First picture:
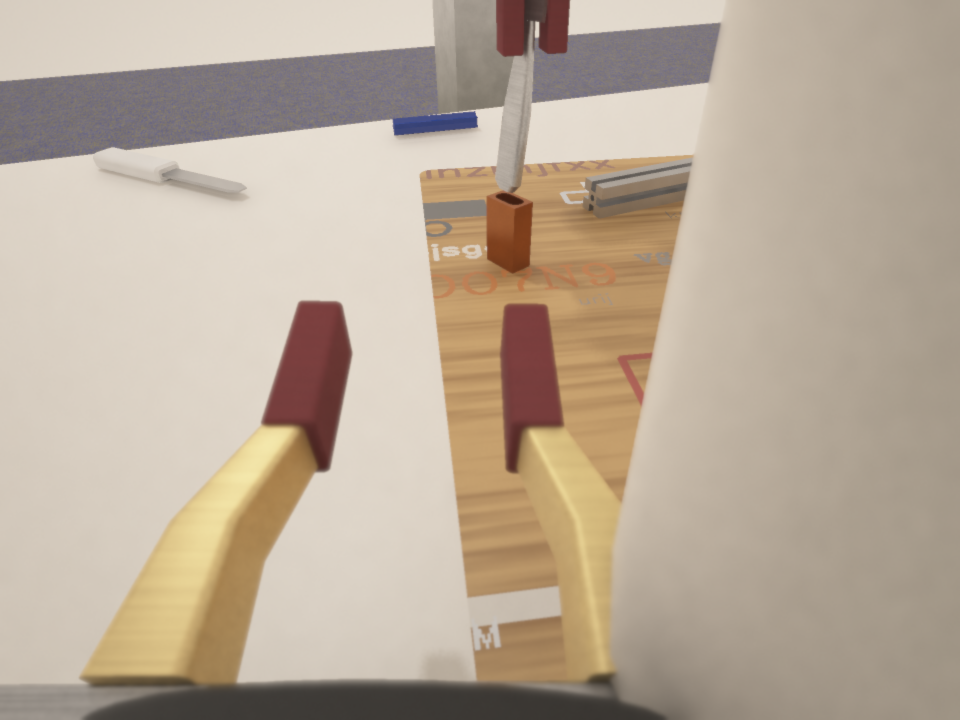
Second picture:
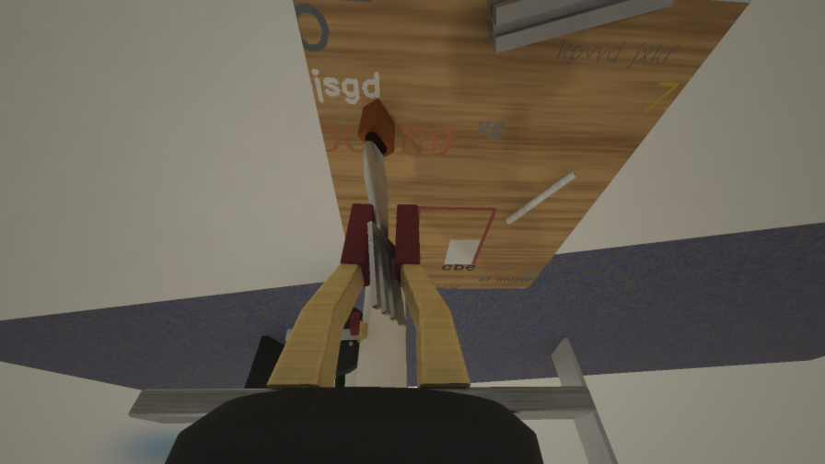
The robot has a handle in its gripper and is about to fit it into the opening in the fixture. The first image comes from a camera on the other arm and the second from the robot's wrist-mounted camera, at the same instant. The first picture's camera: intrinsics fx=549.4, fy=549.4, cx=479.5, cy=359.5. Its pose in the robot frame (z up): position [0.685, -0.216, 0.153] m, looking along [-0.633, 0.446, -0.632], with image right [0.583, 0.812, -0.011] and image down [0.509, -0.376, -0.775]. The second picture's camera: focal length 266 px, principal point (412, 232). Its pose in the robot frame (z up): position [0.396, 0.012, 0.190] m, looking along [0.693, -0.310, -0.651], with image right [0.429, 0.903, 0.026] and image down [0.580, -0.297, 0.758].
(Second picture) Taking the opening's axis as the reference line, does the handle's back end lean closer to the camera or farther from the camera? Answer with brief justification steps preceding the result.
If it were straight, the handle would be seen about 33° from end-on
It's seen about 28° from end-on
Its back end leans 33 - 28 = 5° closer to the camera, so its leading end points farther from the camera
Final answer: closer

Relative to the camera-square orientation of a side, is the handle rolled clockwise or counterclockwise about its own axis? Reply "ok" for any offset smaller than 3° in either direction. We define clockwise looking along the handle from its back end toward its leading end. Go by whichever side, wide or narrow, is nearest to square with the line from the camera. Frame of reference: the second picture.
counterclockwise

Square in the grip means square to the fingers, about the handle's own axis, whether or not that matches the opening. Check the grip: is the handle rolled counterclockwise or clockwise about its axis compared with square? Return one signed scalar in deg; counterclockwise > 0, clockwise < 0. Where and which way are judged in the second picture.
29

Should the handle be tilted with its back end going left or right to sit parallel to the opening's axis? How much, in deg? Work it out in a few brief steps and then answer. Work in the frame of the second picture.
Leading end at (373, 149)
50 mm back along its center line: (378, 199)
If it were straight, that would be at (366, 205)
The difference has a component of 11.3 px right
At about 2.05 px/mm, that's 11.3 / 2.05 = 5.5 mm
Its back end leans asin(5.5 / 50) = 6° that way, so its leading end points left
Final answer: 6° left

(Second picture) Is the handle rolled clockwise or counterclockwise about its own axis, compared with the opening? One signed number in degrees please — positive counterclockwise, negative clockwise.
-2

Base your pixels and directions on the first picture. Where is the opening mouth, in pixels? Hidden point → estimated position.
(509, 198)

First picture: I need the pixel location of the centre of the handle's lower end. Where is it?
(506, 189)

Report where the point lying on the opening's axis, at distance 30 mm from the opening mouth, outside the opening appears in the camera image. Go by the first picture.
(510, 139)

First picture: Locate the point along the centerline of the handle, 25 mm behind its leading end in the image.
(513, 138)

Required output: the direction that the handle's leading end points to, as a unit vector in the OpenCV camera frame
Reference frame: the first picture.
[-0.10, 0.82, 0.56]

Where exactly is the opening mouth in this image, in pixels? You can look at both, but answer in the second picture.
(376, 143)

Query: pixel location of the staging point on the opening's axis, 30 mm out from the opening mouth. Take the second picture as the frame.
(372, 173)

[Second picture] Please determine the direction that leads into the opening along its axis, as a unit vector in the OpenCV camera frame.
[-0.03, -0.76, 0.65]

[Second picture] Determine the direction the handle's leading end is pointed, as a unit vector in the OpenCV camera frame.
[-0.15, -0.70, 0.69]

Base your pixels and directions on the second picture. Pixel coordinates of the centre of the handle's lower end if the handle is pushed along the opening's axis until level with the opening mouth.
(373, 144)

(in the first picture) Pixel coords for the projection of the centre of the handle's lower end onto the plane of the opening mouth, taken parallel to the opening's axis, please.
(506, 199)
